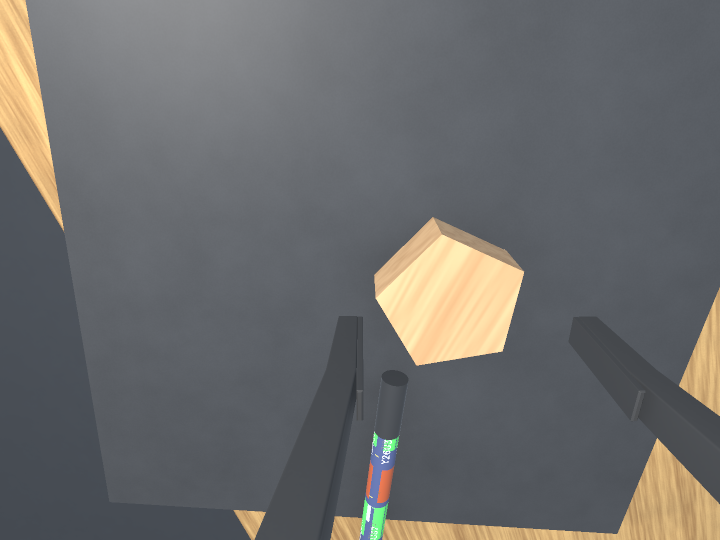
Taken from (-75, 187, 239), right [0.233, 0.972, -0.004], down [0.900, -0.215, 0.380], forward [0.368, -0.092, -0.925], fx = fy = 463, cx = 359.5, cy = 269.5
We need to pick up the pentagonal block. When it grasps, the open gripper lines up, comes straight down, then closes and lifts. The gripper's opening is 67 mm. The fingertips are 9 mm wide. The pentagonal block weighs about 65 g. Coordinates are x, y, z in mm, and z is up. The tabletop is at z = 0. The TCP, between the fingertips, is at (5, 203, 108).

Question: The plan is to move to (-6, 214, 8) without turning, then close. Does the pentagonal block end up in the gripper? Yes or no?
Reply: No

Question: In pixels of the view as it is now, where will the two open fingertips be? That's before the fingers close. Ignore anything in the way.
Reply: (378, 208) and (509, 208)
